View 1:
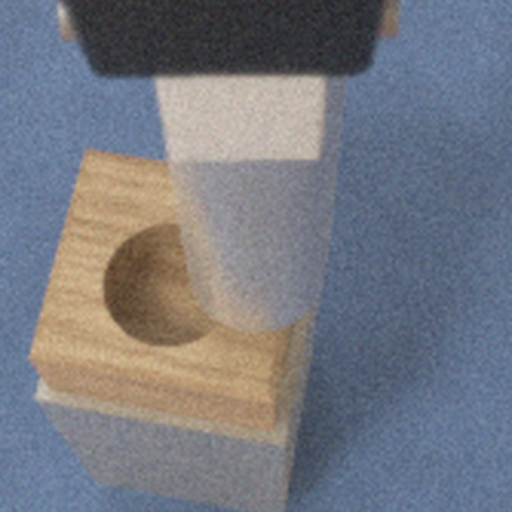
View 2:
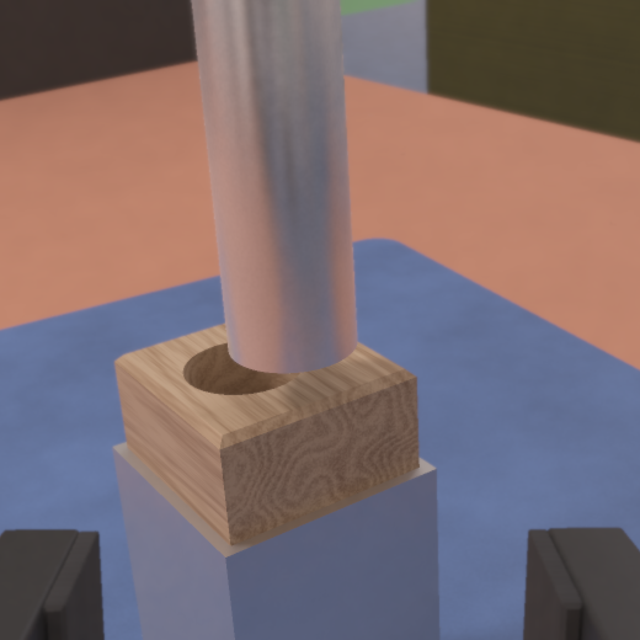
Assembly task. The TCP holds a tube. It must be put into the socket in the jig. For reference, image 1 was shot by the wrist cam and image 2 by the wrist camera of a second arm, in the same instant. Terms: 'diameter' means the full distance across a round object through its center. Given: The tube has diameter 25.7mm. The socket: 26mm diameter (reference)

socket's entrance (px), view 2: (243, 366)
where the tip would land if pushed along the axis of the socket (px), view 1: (258, 288)
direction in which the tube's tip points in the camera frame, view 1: [-0.02, 0.41, 0.91]

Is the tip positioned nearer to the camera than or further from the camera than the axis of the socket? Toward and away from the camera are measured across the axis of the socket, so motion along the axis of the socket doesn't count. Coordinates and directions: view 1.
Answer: nearer

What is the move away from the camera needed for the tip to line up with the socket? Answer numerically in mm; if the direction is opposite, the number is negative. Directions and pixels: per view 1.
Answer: +3.4
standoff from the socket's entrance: 11.0 mm
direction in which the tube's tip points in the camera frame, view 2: [0.06, 0.90, 0.43]
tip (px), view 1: (257, 266)
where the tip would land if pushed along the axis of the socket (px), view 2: (296, 392)
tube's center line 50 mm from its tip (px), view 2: (273, 92)
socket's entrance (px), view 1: (168, 284)
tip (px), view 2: (292, 343)
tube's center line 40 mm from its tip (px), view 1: (253, 169)
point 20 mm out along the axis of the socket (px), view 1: (158, 243)

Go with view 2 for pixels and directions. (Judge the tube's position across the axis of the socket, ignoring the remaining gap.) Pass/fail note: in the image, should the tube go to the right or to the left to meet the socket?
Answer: To the left

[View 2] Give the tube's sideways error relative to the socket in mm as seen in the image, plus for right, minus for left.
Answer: +10.4 mm
